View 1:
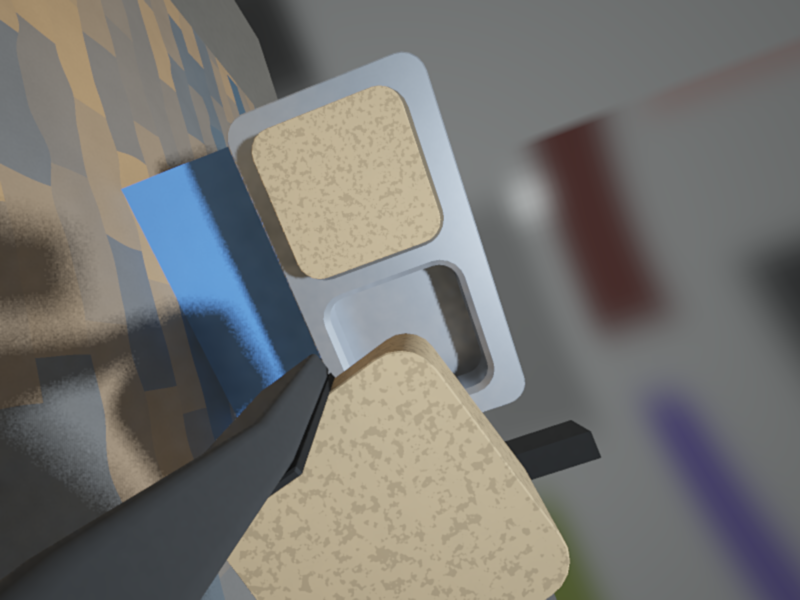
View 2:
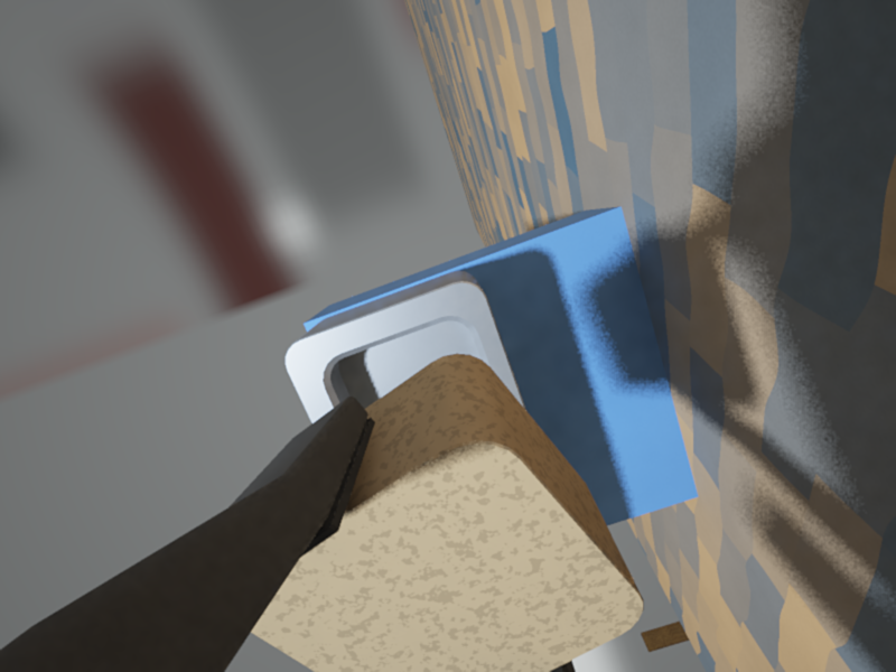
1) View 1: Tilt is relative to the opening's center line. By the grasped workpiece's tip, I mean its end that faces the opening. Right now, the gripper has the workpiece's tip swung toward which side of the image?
Right
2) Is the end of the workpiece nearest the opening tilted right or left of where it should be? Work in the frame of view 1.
right
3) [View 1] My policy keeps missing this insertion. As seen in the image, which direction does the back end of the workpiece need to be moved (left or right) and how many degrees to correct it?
Right, 3 degrees
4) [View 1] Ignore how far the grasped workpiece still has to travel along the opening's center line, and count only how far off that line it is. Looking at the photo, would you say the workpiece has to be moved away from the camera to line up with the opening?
No
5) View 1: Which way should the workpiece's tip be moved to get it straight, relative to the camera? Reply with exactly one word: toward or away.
toward
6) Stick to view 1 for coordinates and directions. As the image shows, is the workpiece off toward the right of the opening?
No
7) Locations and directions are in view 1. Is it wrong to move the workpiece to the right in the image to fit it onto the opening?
No
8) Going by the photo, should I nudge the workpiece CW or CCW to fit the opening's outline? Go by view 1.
Nudge it 17° CW.
